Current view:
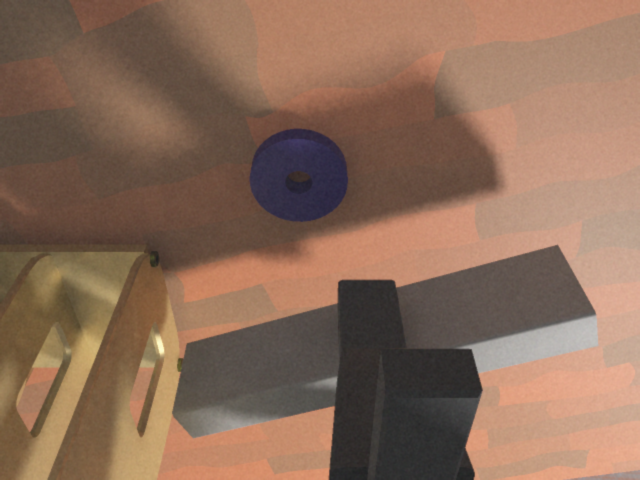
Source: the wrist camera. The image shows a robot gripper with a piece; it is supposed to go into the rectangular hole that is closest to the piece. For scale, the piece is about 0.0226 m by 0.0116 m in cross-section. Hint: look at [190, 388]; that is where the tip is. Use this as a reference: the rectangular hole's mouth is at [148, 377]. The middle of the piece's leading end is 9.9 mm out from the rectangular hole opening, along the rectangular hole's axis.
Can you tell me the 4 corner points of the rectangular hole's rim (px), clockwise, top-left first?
[154, 322], [164, 356], [142, 436], [129, 403]

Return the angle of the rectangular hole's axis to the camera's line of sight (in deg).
73

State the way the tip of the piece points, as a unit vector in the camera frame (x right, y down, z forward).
[-0.94, 0.27, 0.19]

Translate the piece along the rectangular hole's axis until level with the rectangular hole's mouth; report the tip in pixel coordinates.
[152, 388]

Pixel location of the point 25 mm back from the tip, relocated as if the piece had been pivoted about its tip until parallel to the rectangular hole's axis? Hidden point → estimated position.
[287, 388]

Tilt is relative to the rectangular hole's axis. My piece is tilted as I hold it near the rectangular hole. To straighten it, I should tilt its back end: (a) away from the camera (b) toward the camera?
a

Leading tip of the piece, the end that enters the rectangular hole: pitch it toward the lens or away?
Toward the lens

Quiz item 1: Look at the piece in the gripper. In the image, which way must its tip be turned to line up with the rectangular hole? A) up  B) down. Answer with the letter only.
A

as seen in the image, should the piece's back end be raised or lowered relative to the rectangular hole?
it should be lowered.

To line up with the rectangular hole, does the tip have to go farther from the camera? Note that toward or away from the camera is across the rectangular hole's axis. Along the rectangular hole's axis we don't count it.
no

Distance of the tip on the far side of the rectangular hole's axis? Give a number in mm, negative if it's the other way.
3.9
